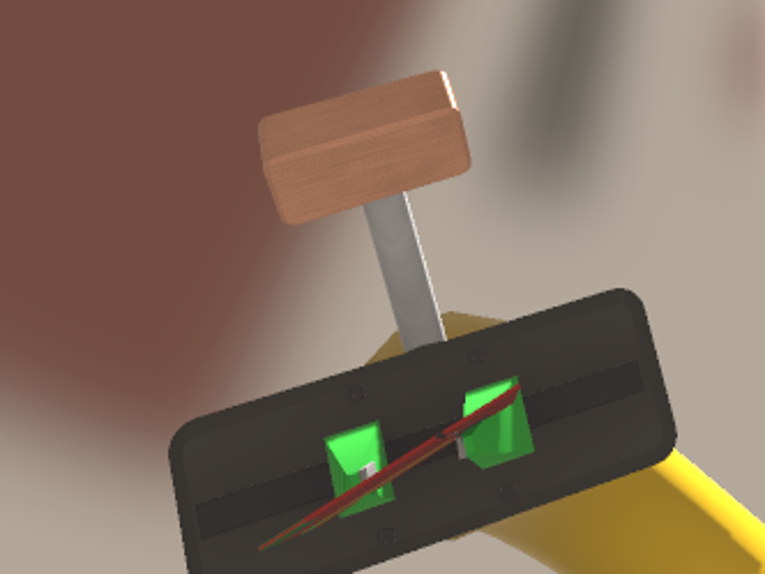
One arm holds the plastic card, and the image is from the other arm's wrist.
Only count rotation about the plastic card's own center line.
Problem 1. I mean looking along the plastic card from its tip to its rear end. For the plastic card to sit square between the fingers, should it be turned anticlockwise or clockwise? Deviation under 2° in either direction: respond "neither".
Clockwise
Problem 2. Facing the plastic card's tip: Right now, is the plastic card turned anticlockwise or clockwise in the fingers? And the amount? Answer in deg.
Anticlockwise, 15°
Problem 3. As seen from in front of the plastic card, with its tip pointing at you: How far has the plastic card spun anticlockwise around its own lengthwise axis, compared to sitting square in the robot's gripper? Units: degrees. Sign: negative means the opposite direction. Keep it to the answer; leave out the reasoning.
15
